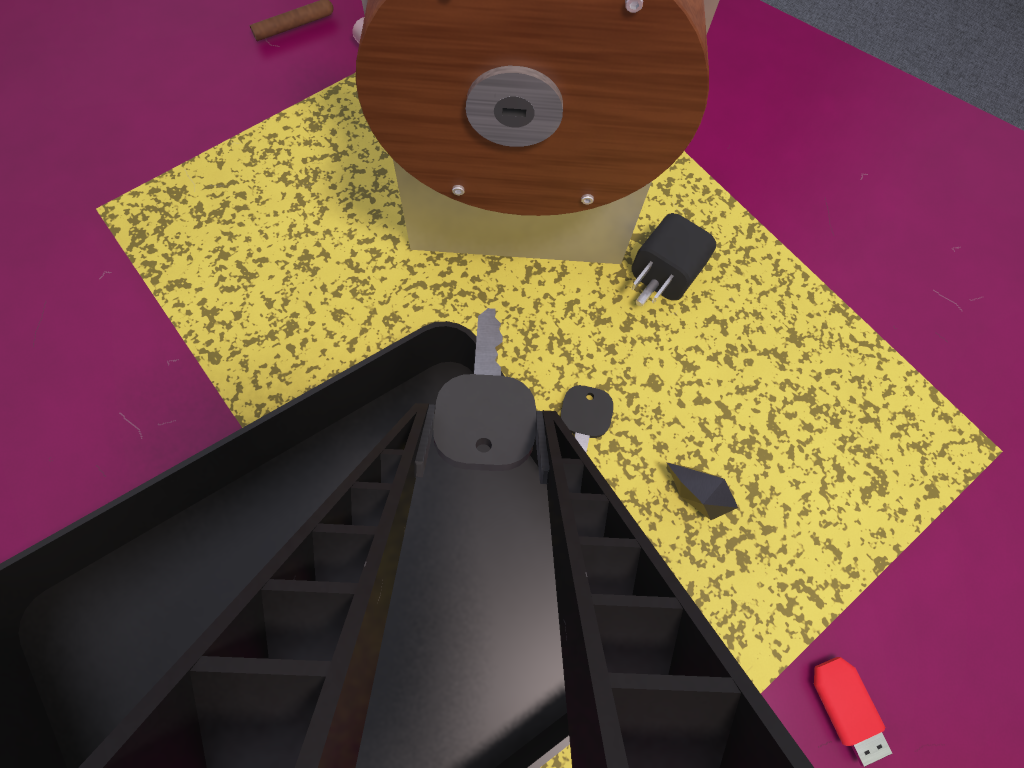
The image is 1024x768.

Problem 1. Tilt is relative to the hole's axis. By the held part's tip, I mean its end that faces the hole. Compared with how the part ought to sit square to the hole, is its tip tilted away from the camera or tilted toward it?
Away from the camera
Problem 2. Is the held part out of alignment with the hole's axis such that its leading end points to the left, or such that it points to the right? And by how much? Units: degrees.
left, 1°
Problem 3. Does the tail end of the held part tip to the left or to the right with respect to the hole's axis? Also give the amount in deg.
right, 1°
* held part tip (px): [491, 311]
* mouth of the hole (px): [514, 112]
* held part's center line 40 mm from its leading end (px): [484, 438]
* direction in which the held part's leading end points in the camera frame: [0.03, -0.85, 0.52]
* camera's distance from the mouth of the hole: 22.5 cm
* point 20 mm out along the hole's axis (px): [510, 162]
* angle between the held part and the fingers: 35°
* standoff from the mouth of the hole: 72.8 mm
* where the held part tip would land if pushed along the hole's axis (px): [506, 111]
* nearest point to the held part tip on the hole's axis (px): [500, 312]
